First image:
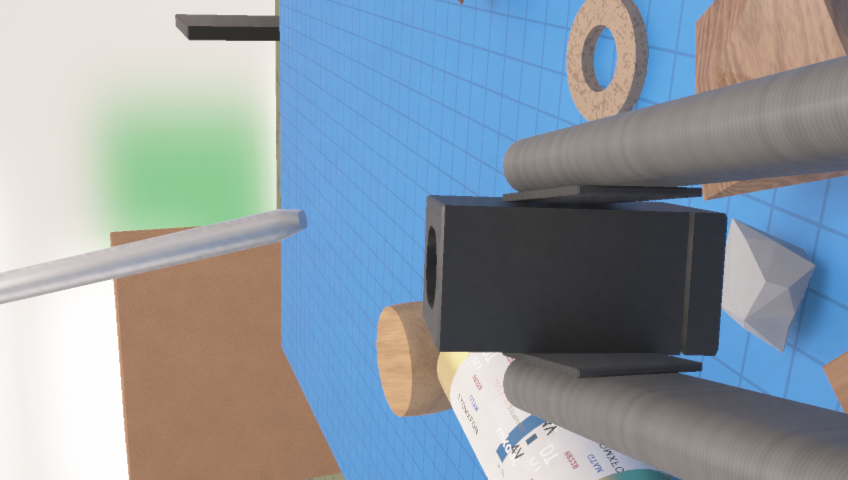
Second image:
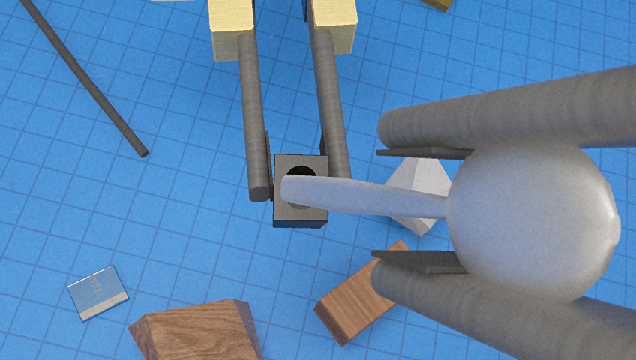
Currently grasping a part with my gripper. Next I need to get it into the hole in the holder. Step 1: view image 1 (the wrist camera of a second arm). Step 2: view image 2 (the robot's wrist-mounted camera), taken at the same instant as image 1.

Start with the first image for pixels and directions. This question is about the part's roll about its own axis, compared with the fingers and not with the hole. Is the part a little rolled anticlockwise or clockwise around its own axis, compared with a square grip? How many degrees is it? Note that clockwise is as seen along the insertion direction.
0.0°

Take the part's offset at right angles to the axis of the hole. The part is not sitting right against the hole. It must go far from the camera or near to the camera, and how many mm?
Near to the camera, by 2.2 mm.

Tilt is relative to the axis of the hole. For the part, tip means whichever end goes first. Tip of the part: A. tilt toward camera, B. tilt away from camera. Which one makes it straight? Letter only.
B

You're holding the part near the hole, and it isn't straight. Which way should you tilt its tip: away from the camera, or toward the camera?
away

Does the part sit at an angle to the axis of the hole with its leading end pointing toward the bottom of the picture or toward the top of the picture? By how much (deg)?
up, 13.9°

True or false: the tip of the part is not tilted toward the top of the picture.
False
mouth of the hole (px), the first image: x=431, y=266
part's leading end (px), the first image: x=302, y=219
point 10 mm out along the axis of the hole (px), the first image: x=367, y=265
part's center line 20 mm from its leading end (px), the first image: x=182, y=247
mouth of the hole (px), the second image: x=301, y=187
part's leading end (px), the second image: x=284, y=188
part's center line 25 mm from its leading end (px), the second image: x=306, y=190
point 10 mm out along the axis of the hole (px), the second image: x=302, y=184
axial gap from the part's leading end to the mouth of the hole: 20.2 mm
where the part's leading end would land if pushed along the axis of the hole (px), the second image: x=283, y=194
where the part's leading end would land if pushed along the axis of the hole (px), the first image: x=430, y=223

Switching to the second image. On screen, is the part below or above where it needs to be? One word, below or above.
below
